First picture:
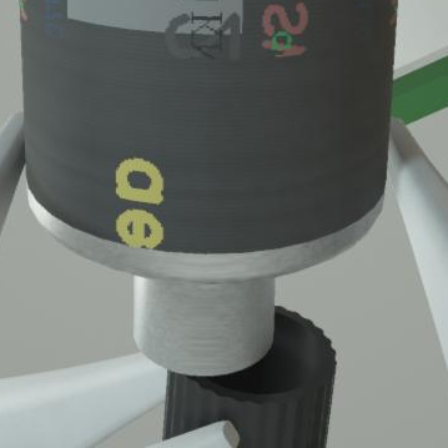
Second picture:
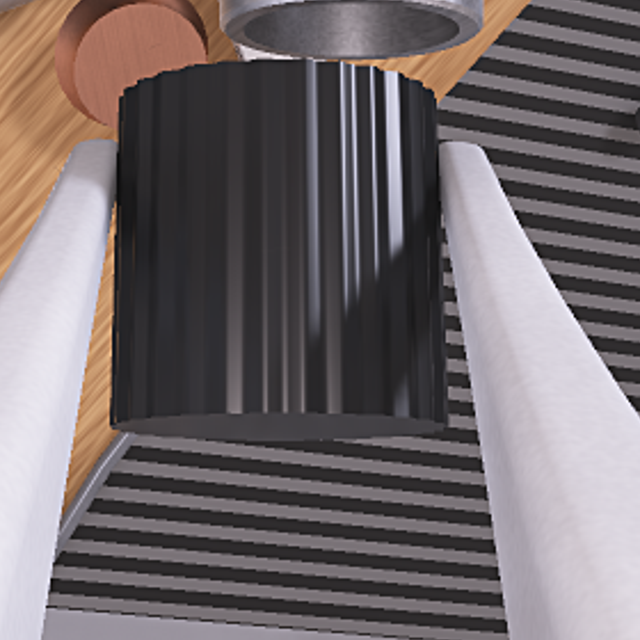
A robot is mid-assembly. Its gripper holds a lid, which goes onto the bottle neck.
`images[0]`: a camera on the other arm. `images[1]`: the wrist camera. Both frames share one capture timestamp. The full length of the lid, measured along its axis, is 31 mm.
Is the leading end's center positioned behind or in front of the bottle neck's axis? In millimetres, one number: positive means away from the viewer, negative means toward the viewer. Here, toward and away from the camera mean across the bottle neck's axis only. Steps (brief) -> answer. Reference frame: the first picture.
The first picture: leading end at (252, 347), bottle neck at (203, 333)
The second picture: leading end at (277, 103), bottle neck at (351, 31)
Let g be the gap along the axis, d the offset away from the first picture's camera, and s the offset to the right in the first picture
s ≈ 9.0 mm
In the first picture it looks 2.3 mm out along the axis: 0.83 g - 0.56 d + 0.02 s = 2.3
In the second picture it looks -7.2 mm across the axis (right is positive): -0.94 d - 0.34 s = -7.2
Solving: g = 5.5 mm, d = 4.4 mm
Answer: +4.4
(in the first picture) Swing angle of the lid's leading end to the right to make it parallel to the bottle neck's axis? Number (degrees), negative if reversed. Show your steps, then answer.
Leading end at (252, 347)
20 mm back along its center line: (243, 439)
If it were straight, that would be at (250, 439)
The difference has a component of 6.4 px to the left
At about 5.27 px/mm, that's 6.4 / 5.27 = 1.2 mm
Its rear end leans asin(1.2 / 20) = 3° that way, so its leading end points to the right
Answer: -3
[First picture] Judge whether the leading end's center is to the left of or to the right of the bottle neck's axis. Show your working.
Leading end at (252, 347), bottle neck at (203, 333)
Gap along the axis ≈ 5.5 mm
Pushed straight on, it lands at (253, 321)
Its miss has a component of 49.5 px to the right
Scale that way ≈ 5.52 px/mm
Offset = 49.5 / 5.52 = 9.0 mm
Answer: right
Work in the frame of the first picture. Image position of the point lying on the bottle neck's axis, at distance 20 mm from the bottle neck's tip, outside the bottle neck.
(202, 429)
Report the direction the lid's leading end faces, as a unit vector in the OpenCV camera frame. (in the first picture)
[0.07, -0.96, -0.25]
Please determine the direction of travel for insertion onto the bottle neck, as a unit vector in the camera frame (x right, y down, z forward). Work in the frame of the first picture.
[0.01, -0.97, -0.24]
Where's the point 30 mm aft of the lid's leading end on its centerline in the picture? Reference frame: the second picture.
(279, 421)
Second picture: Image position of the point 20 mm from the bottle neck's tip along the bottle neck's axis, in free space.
(352, 244)
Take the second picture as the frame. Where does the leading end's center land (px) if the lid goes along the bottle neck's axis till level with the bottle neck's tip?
(277, 48)
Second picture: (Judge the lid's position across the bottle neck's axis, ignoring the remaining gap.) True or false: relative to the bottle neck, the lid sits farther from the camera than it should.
True
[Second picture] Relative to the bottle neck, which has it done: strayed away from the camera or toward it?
away
